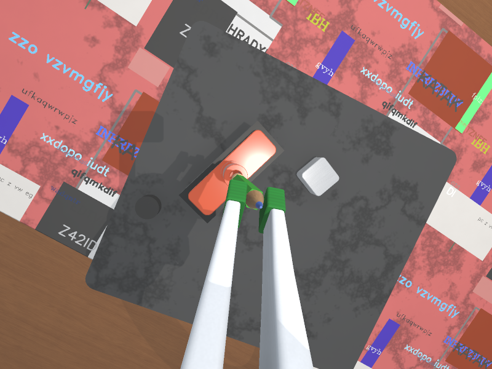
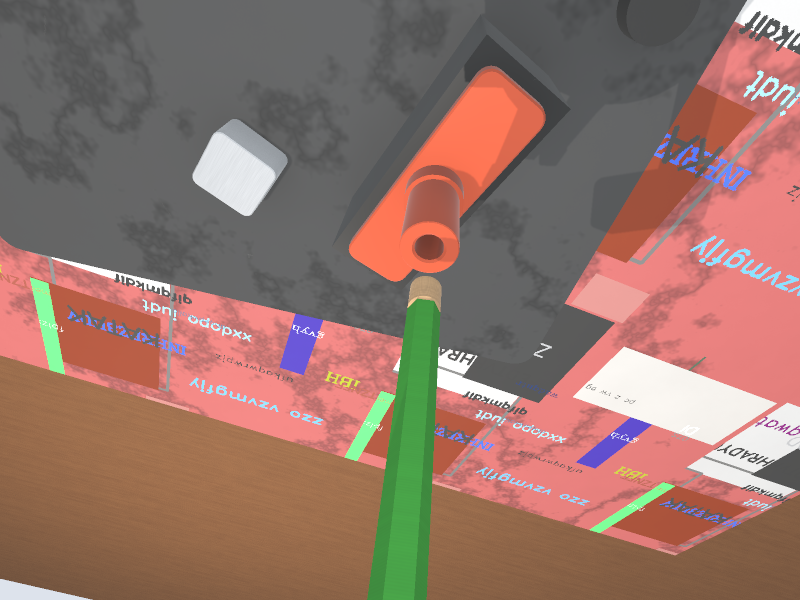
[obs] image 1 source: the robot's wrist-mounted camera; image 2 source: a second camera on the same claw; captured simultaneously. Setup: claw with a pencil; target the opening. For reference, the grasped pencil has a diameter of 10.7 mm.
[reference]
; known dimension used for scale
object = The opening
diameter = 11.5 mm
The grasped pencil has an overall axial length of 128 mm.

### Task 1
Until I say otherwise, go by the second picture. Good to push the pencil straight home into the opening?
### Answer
Yes. It's lined up and straight, so slide it straight in.
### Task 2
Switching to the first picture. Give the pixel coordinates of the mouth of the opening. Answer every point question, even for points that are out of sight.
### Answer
(235, 176)
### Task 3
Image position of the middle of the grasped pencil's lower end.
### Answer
(237, 179)
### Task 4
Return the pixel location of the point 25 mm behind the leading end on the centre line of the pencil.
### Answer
(240, 182)
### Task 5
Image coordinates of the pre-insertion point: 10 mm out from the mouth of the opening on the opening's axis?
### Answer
(236, 177)
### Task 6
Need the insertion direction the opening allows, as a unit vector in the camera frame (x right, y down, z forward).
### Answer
[-0.11, -0.11, 0.99]
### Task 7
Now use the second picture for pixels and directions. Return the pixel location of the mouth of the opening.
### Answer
(429, 248)
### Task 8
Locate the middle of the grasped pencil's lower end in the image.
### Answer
(426, 286)
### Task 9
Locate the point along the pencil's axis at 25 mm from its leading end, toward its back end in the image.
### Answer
(421, 337)
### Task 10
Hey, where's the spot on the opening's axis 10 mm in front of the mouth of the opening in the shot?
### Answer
(427, 263)
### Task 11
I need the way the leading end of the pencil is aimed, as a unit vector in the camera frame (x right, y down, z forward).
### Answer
[0.10, -0.62, 0.78]
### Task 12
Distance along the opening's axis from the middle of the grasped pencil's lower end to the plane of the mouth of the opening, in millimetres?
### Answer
24.7 mm
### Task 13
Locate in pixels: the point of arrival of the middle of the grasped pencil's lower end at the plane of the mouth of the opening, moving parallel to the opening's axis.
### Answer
(429, 248)
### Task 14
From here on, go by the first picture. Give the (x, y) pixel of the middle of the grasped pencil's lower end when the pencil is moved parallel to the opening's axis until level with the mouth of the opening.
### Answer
(235, 176)
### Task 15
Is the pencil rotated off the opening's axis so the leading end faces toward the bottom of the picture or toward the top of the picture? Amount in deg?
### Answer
0 deg
